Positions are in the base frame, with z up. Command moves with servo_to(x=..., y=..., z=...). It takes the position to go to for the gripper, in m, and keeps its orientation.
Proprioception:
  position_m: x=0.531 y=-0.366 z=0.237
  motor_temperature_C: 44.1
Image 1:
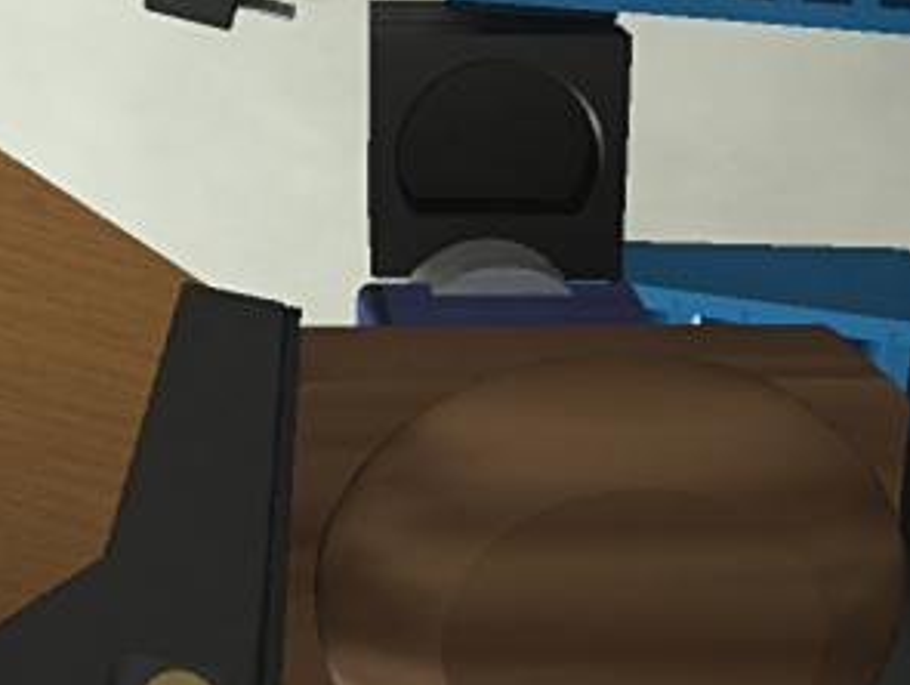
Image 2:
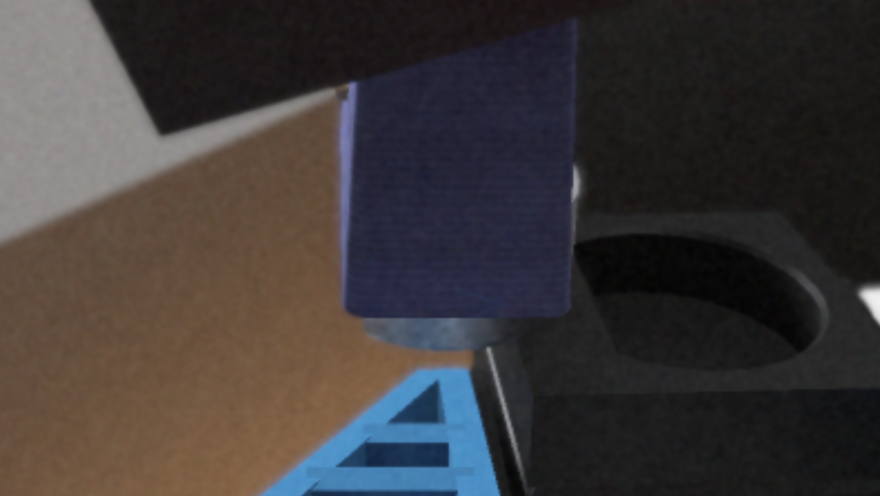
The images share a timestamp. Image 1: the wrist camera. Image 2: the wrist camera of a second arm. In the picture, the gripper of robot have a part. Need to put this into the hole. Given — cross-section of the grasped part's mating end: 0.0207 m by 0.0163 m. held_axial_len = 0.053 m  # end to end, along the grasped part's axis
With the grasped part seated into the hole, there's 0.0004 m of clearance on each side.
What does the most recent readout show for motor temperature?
44.1 C

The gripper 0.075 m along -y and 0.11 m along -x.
servo_to(x=0.421, y=-0.441, z=0.237)
